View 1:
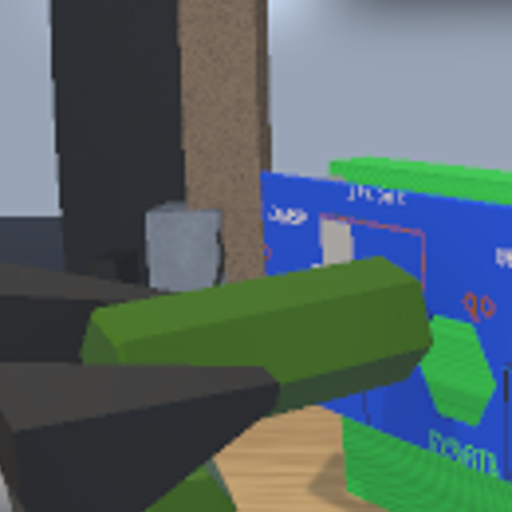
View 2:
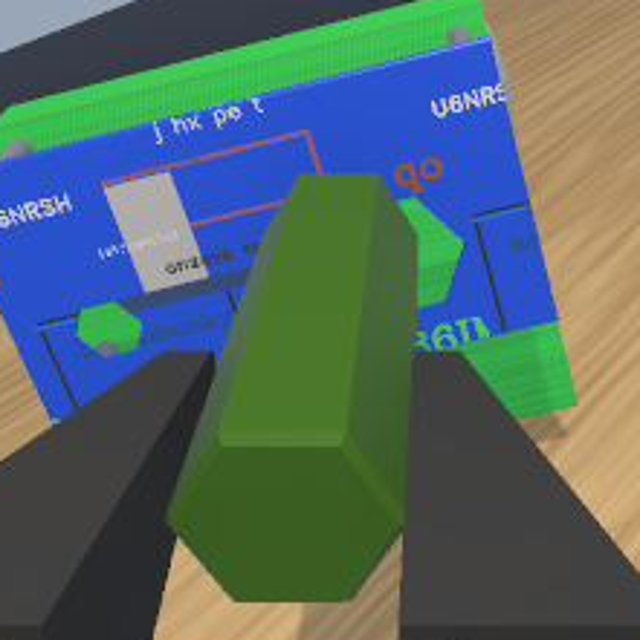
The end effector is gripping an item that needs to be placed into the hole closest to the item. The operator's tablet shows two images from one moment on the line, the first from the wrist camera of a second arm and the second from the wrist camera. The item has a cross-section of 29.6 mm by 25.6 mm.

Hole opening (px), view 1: [451, 371]
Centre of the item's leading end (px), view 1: [398, 316]
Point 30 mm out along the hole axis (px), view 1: [351, 402]
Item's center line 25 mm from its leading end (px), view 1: [307, 337]
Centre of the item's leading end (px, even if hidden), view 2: [341, 232]
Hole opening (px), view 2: [394, 261]
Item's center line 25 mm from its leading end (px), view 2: [328, 304]
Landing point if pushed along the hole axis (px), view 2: [343, 208]
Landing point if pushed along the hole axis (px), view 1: [431, 308]

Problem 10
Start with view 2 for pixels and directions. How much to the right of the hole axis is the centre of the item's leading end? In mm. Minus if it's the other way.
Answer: -10.7

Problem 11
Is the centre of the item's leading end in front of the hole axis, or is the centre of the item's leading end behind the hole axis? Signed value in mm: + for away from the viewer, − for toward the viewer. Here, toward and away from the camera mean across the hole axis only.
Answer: -11.6

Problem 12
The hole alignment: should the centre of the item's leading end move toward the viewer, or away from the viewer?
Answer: Away

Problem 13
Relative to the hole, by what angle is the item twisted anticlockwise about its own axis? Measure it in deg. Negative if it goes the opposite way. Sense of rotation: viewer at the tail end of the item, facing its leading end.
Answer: -14

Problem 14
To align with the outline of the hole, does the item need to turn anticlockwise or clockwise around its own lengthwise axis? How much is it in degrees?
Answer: 14° anticlockwise

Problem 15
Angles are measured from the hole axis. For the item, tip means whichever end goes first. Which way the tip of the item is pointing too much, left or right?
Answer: It points too much to the right.

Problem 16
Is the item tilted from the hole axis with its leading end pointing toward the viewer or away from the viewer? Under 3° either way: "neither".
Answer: neither

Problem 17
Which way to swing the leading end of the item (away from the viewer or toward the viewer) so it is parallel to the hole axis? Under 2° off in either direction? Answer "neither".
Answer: neither
